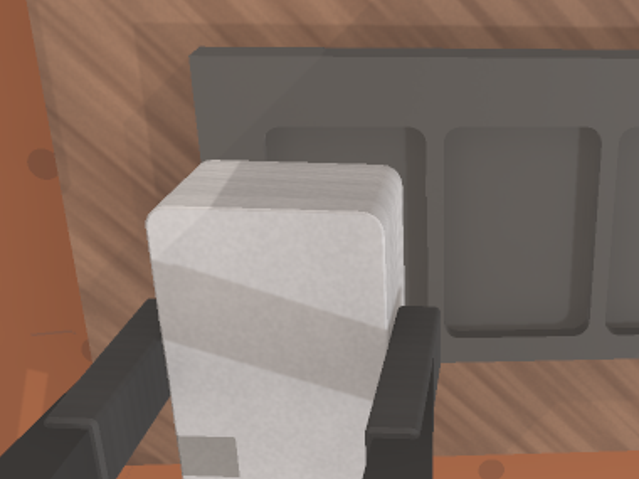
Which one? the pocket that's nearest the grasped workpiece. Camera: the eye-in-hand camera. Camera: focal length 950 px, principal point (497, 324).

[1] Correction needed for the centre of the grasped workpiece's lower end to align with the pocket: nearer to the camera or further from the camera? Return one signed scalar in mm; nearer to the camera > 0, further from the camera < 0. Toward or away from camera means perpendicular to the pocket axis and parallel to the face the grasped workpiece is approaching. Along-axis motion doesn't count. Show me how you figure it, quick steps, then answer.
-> Leading end at (307, 301), pocket at (349, 239)
Gap along the axis ≈ 45.3 mm
Pushed straight in, it lands at (329, 209)
Its miss has a component of 24.8 px nearer to the camera
Scale that way ≈ 4.68 px/mm
Offset = 24.8 / 4.68 = 5.3 mm
Answer: -5.3
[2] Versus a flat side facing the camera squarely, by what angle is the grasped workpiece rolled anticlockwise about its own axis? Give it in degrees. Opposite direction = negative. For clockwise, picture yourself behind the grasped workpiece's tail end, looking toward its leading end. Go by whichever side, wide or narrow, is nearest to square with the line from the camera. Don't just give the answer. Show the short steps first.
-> Across its leading end, its midline runs from (209, 298) to (405, 304)
Square to the camera, that would run from (215, 258) to (395, 342)
So it's rolled about 26° anticlockwise
Answer: +26
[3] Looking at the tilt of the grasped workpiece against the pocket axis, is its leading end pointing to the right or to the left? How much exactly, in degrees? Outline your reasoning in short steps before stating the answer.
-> Leading end at (307, 301)
20 mm back along its center line: (278, 361)
If it were straight, that would be at (293, 360)
The difference has a component of 14.6 px to the left
At about 7.41 px/mm, that's 14.6 / 7.41 = 2.0 mm
Its tail end leans asin(2.0 / 20) = 6° that way, so its leading end points to the right
Answer: 6° right
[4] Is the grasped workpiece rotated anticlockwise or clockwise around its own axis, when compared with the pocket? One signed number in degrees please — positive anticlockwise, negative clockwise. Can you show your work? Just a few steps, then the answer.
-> Across its leading end, its midline runs from (209, 298) to (405, 304)
Matched to the pocket, that would run from (210, 298) to (405, 304)
So it's rolled about 0°
Answer: 0
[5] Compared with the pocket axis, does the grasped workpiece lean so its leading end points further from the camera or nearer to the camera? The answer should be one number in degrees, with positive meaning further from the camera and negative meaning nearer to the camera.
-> -2
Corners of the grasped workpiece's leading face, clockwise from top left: (193, 158), (402, 164), (407, 426), (224, 421)
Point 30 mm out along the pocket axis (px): (340, 298)
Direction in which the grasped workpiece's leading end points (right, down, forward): [0.02, -0.44, 0.90]
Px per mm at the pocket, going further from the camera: 4.6
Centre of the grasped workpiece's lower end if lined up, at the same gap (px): (334, 337)
